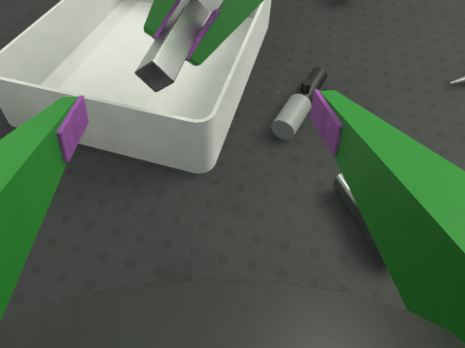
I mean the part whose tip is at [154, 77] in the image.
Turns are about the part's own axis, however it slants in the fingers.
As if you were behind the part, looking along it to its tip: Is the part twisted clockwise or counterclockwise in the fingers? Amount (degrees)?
counterclockwise, 15°
